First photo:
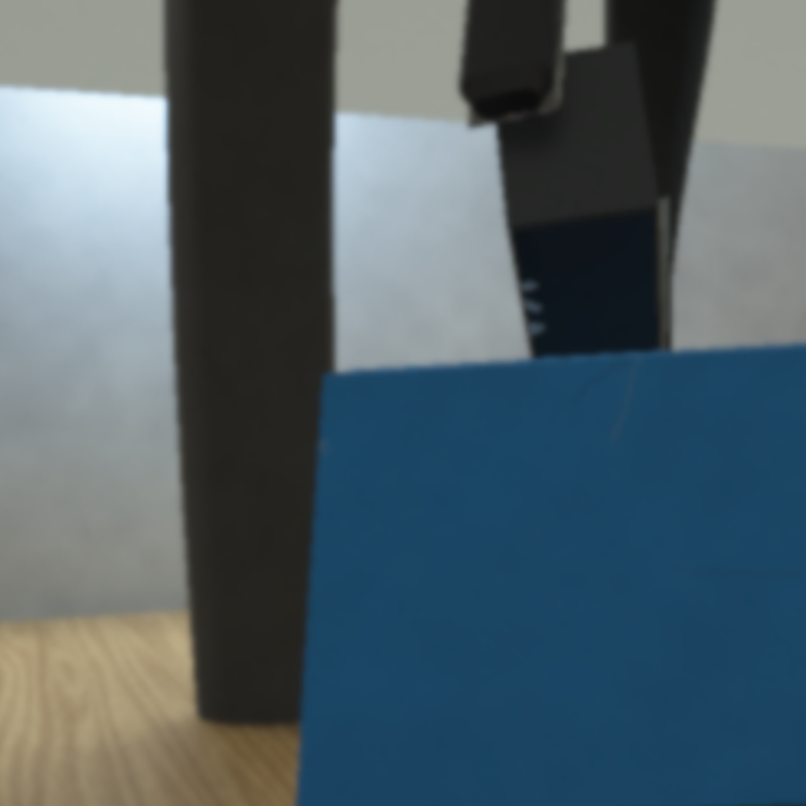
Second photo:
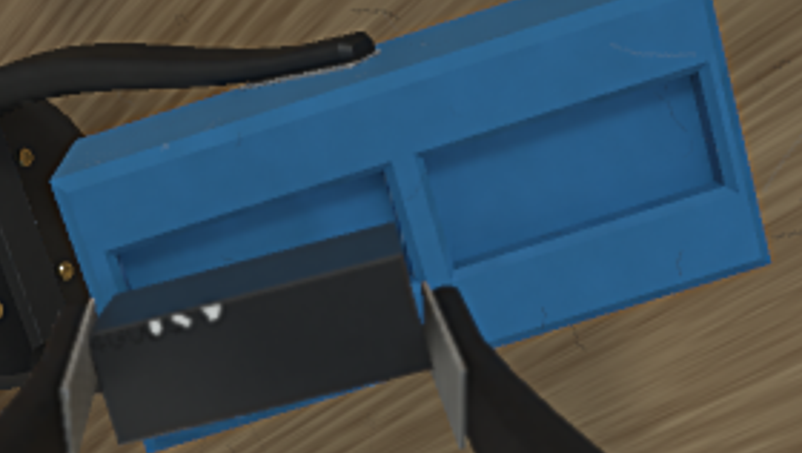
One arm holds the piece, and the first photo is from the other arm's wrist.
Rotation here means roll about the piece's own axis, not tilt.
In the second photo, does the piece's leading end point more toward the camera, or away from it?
Away
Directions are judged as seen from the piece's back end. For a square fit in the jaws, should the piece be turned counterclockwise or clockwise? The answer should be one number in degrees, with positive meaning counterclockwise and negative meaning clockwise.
-13
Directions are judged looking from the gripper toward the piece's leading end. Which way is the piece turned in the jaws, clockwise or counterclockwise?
Counterclockwise
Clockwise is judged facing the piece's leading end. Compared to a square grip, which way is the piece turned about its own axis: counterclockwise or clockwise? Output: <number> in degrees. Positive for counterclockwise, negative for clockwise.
-13
